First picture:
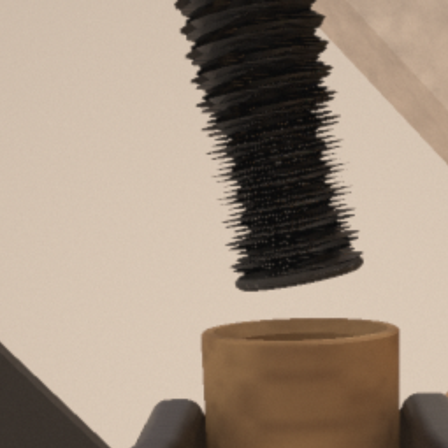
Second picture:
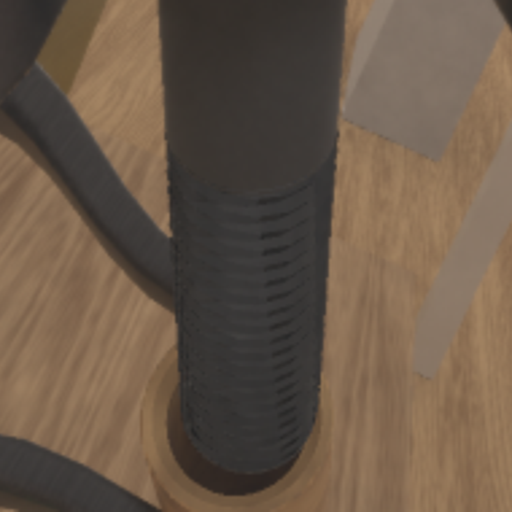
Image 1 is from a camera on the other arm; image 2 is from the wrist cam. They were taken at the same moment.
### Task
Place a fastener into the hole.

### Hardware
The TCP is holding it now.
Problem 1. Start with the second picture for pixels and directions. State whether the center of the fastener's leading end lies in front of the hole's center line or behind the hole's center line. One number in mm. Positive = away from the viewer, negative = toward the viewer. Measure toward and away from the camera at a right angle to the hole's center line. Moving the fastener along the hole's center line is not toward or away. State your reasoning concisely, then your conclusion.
The second picture: tip at [249, 408], hole at [236, 415]
The first picture: tip at [300, 277], hole at [300, 328]
Let g be the gap along the axis, d the offset away from the second picture's camera, and s the offset to the right in the second picture
s ≈ 1.9 mm
In the second picture it looks 0.6 mm out along the axis: 0.3 g + 0.95 d - 0.01 s = 0.6
In the first picture it looks 7.5 mm out along the axis: 0.99 g - 0.07 d + 0.1 s = 7.5
Solving: g = 7.3 mm, d = -1.6 mm
So: -1.6
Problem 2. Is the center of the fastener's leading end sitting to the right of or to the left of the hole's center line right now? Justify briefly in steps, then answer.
Tip at [249, 408], hole at [236, 415]
Gap along the axis ≈ 7.2 mm
Pushed straight in, it lands at [250, 424]
Its miss has a component of 13.1 px to the right
Scale that way ≈ 6.74 px/mm
Offset = 13.1 / 6.74 = 1.9 mm
So: right
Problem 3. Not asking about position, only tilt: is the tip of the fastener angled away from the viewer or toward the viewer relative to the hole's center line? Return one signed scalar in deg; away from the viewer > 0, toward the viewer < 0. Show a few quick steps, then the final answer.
If it were straight, the fastener would be seen about 18° from end-on
It's seen about 27° from end-on
Its back end leans 27 - 18 = 9° away from the viewer, so its tip points toward the viewer
So: -9
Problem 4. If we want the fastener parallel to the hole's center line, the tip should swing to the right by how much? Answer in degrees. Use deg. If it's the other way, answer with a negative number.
3
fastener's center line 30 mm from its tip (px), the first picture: [259, 60]
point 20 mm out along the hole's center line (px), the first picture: [296, 186]
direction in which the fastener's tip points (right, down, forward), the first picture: [0.18, 0.94, 0.28]
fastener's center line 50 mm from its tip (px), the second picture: [251, 199]
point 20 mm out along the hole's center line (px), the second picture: [231, 367]
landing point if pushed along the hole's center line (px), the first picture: [301, 326]
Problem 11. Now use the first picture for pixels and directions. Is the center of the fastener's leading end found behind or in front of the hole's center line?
behind
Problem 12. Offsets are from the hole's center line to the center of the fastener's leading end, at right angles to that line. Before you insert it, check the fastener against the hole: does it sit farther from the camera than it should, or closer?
Farther
